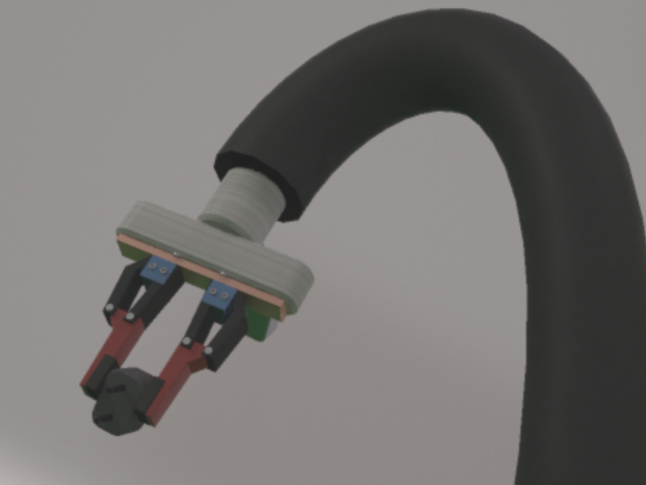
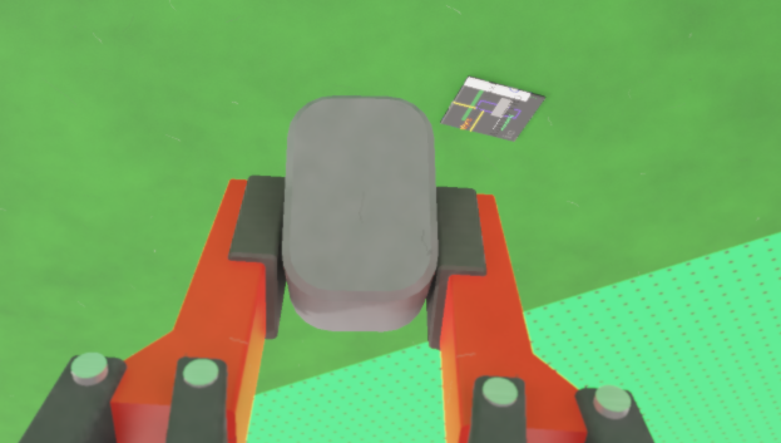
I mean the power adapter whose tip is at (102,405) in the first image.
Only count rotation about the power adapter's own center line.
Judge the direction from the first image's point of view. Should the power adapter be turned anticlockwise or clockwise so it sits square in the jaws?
Anticlockwise
